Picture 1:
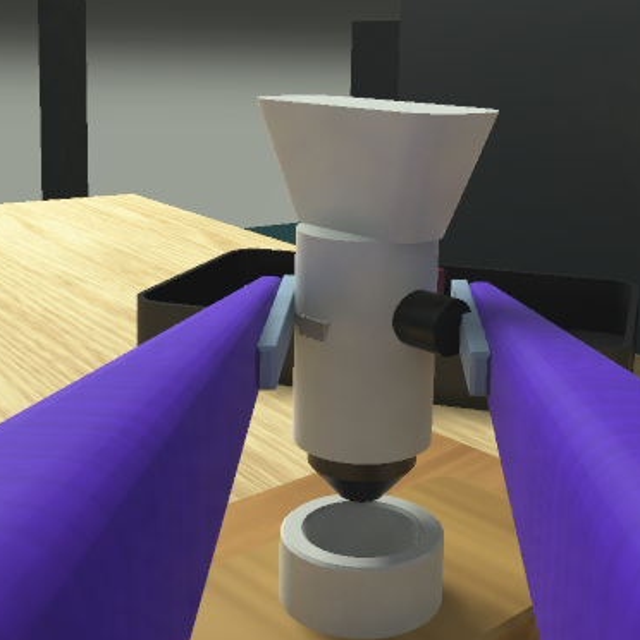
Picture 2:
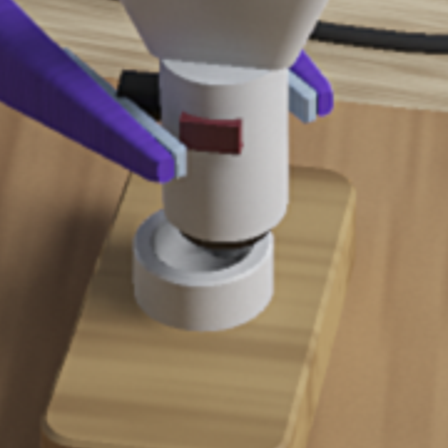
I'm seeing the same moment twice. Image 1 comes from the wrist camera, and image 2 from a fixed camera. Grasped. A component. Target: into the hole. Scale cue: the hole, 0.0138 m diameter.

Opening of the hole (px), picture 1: (362, 527)
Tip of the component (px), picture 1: (360, 492)
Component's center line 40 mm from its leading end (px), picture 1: (368, 176)
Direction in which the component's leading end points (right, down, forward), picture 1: [-0.02, 0.99, 0.14]
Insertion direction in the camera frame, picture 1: [-0.02, 0.99, 0.14]
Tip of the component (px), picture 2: (225, 246)
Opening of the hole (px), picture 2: (202, 240)
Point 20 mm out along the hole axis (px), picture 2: (201, 125)
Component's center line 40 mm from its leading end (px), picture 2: (222, 9)
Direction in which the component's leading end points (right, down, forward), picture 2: [-0.02, 0.84, 0.54]
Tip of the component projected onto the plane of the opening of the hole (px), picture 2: (225, 257)
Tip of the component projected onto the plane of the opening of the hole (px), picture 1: (360, 508)
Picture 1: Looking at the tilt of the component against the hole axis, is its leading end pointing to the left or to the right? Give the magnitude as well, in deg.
0°
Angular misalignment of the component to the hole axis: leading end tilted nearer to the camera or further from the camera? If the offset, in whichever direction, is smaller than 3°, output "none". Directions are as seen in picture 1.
none
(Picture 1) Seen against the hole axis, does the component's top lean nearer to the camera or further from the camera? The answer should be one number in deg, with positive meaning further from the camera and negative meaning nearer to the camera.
0
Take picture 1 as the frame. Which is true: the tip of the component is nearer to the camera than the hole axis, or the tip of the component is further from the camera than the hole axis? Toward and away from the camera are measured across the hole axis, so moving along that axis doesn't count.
Further
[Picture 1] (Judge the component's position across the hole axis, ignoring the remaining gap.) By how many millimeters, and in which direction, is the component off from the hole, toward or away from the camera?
5.1 mm away from the camera
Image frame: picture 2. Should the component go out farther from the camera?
Yes
